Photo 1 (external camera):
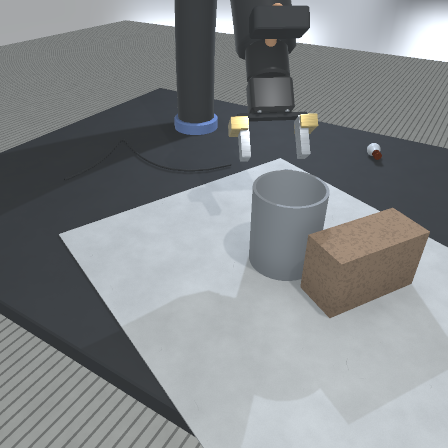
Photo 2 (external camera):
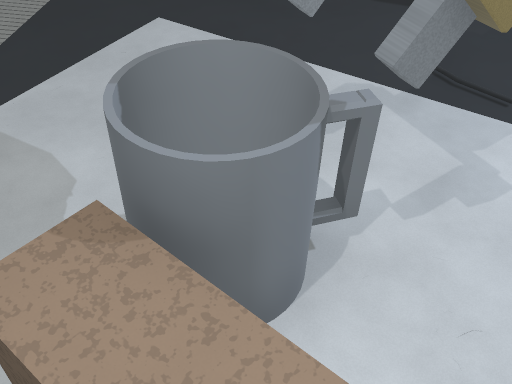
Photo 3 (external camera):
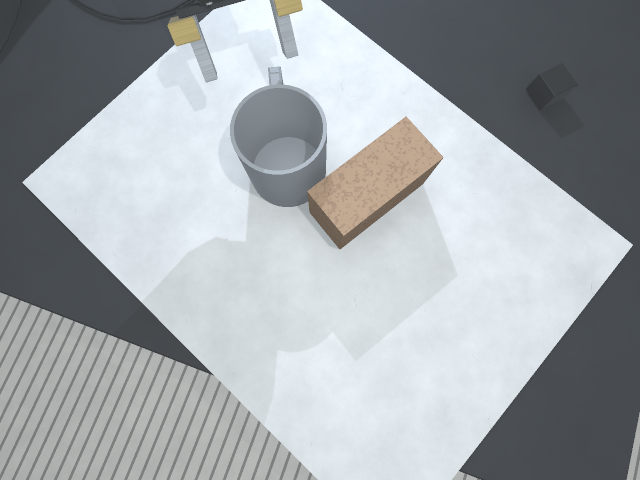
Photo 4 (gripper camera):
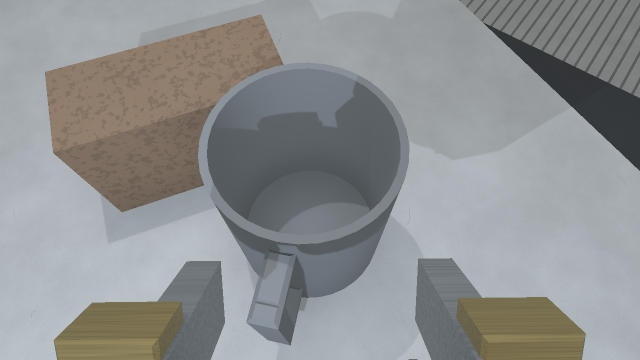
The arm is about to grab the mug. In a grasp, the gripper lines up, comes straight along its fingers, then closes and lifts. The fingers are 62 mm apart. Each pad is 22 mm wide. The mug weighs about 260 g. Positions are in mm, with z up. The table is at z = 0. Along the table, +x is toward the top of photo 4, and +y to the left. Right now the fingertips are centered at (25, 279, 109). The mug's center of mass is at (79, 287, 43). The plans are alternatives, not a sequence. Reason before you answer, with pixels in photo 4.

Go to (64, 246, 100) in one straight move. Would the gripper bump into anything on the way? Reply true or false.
Path of the gripper's tip: (319, 290) to (406, 189)
Height above the table: 109 mm to 100 mm
After 30 mm, a finger hits the mug at (284, 241).
Answer: true

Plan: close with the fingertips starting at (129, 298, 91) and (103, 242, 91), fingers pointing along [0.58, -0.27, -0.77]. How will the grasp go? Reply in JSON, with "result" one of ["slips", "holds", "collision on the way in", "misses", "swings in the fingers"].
Open fingertips: (280, 74) and (402, 119)
Their height above the table: 91 mm
Way in: a finger hits the mug at (408, 152).
Answer: {"result": "collision on the way in"}

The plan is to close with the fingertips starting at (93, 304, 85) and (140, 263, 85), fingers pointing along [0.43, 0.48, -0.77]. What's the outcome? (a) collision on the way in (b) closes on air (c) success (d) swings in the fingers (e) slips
Open fingertips: (264, 145) and (351, 65)
Their height above the table: 85 mm
Way in: clear.
The fingers overlap it by 29 mm from their tips.
Width at the pads: 14 mm
Once gripped, the pads press on it about 15° from head-on.
Weight: about 260 g
Center of mass: (305, 210)
The pads can hold that.
Answer: c

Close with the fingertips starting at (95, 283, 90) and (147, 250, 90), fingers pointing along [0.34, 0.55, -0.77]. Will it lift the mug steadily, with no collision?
Open fingertips: (311, 136) and (378, 47)
Their height above the table: 90 mm
Way in: clear.
The fingers overlap it by 22 mm from their tips.
Width at the pads: 9 mm
Once gripped, the pads press on it about 10° from head-on.
Weight: about 260 g
Center of mass: (305, 210)
The pads can hold that.
Answer: Yes.

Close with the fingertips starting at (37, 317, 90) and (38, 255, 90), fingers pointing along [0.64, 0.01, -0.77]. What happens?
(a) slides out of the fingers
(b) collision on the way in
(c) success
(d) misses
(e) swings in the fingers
Open fingertips: (219, 266) and (384, 264)
Their height above the table: 90 mm
Way in: clear.
The fingers overlap it by 7 mm from their tips.
Width at the pads: 22 mm
Once gripped, the pads press on it head-on.
Weight: about 260 g
Center of mass: (305, 210)
The pads can hold that.
Answer: c
